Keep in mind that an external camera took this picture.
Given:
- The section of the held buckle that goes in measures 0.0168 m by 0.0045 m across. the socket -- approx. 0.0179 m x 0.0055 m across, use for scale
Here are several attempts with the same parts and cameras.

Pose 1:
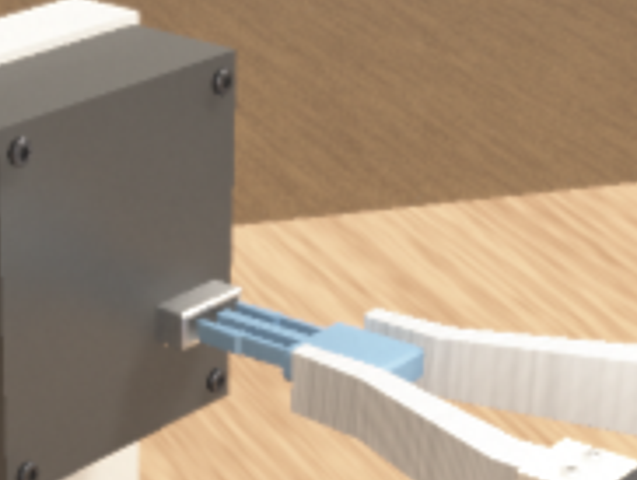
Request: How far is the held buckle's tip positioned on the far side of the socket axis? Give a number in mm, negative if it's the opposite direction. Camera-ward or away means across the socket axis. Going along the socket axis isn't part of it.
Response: 0.0
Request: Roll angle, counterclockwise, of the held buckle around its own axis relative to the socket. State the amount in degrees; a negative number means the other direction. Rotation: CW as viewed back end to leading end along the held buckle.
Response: 0
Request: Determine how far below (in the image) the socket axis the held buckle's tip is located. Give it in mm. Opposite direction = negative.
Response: 0.0
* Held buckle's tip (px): [219, 321]
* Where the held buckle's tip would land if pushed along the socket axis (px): [213, 319]
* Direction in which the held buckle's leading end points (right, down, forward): [-0.82, -0.31, 0.48]

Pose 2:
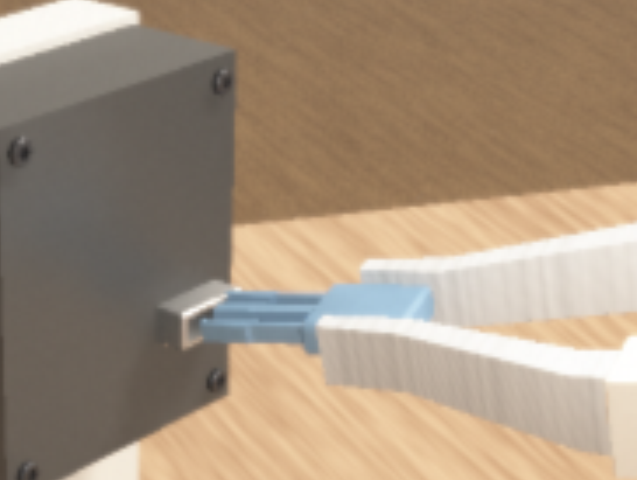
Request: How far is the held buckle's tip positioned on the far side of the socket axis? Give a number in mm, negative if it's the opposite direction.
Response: -3.1
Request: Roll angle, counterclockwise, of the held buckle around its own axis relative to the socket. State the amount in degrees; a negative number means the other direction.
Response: 9
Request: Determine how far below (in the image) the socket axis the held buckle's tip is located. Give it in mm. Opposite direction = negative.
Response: -0.8
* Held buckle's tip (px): [215, 315]
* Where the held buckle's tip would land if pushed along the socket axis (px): [206, 312]
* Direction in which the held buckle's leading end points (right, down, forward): [-0.92, -0.08, 0.38]

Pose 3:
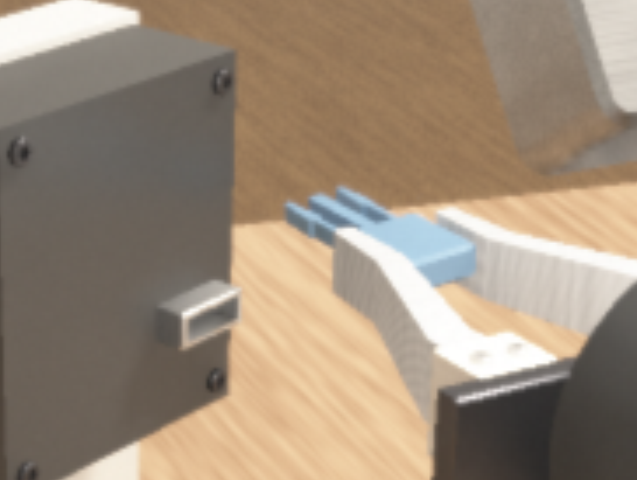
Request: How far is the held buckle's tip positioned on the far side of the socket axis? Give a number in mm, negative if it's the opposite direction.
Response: 18.2
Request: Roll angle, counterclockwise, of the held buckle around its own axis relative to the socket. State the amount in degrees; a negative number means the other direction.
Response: 5
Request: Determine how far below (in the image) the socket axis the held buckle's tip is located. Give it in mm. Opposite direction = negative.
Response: -29.4
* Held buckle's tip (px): [314, 204]
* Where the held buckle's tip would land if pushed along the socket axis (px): [296, 199]
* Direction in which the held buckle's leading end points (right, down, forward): [-0.56, -0.43, 0.71]

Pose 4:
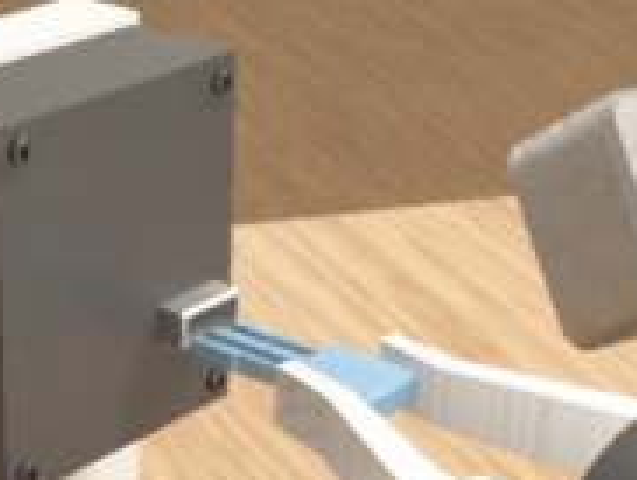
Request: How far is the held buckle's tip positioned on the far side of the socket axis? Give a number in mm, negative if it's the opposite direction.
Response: 2.3
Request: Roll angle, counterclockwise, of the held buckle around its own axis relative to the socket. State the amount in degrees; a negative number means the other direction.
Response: -2
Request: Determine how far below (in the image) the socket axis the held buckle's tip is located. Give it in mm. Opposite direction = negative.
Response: 3.9
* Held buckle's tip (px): [215, 338]
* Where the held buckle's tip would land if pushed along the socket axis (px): [213, 338]
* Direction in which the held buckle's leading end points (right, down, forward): [-0.83, -0.33, 0.45]

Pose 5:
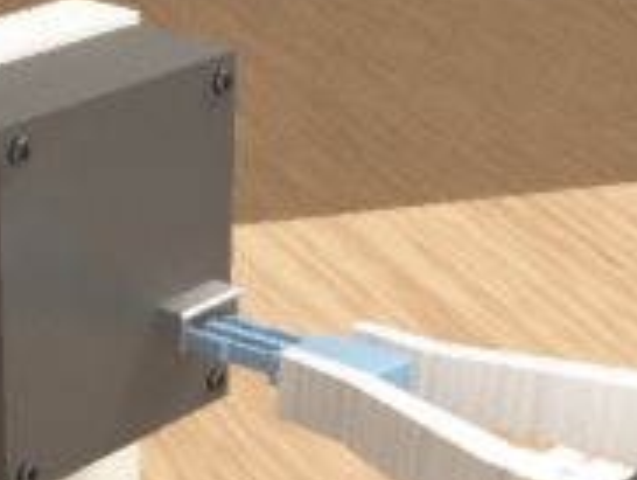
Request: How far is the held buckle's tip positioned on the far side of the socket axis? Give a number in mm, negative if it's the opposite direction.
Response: -3.9
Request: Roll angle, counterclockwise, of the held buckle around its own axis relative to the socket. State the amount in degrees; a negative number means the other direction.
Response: -5
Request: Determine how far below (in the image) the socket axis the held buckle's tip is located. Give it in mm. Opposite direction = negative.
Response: 3.0
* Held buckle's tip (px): [207, 331]
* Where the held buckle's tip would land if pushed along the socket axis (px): [199, 329]
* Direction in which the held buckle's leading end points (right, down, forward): [-0.81, -0.29, 0.51]

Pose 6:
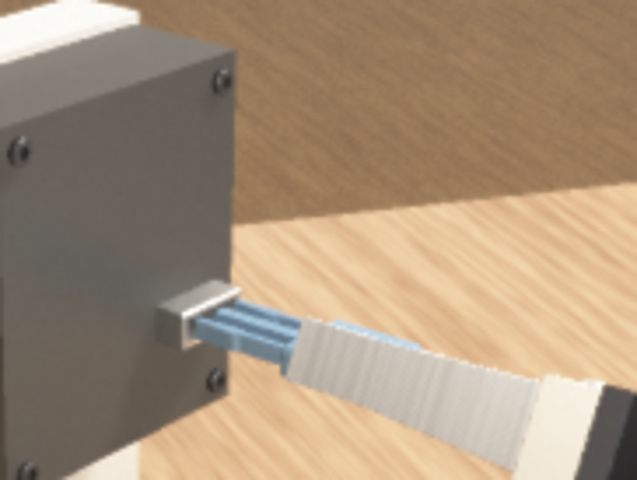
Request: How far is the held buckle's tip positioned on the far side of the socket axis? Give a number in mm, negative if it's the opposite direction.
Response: -0.3
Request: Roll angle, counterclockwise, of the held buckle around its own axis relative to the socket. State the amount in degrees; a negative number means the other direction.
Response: 0
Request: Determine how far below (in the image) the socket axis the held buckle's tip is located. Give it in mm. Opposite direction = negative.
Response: -0.3
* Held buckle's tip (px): [217, 318]
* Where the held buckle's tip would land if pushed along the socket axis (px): [212, 317]
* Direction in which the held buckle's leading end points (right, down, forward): [-0.82, -0.31, 0.48]

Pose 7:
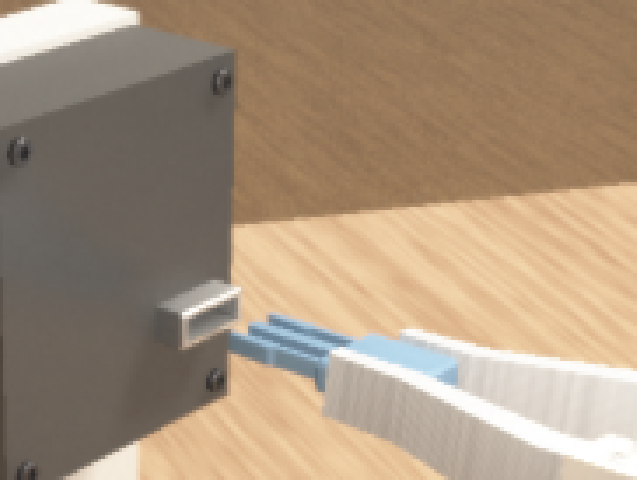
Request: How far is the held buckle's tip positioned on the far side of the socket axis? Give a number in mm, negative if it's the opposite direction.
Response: -0.1
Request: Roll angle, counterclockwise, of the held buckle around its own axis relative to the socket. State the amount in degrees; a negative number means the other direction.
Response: 0
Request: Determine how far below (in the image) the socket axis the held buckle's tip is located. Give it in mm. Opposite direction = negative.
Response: 0.2
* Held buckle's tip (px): [251, 332]
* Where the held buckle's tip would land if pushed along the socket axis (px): [212, 319]
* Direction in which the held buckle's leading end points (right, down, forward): [-0.82, -0.31, 0.48]

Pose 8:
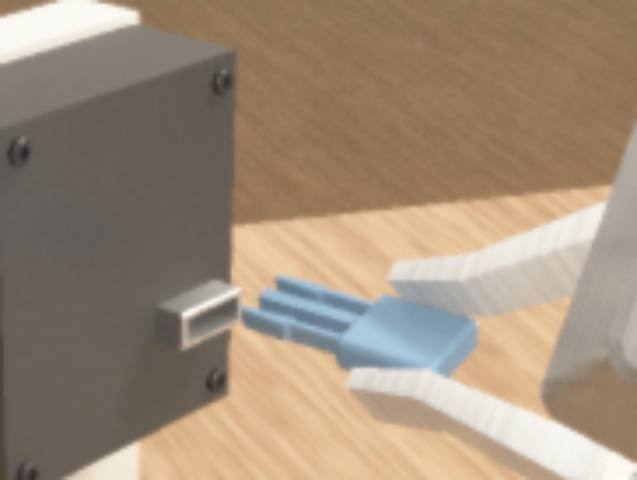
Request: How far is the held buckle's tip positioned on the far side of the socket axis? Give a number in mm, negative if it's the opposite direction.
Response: -3.8
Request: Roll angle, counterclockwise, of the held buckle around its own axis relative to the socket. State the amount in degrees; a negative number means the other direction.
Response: 12
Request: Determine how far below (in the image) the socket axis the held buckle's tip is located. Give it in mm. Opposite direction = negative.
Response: -6.7
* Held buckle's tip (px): [261, 300]
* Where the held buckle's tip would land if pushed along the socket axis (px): [212, 285]
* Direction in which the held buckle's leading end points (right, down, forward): [-0.87, -0.31, 0.39]
